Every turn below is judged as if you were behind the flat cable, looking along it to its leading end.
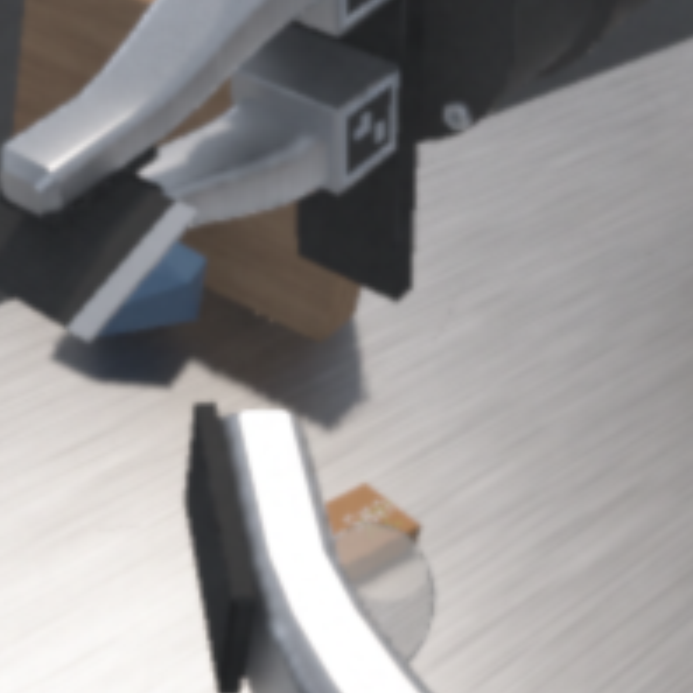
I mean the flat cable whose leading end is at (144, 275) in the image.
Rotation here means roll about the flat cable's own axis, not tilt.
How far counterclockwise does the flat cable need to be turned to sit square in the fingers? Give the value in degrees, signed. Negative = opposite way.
17.4
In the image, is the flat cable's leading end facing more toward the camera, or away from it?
toward
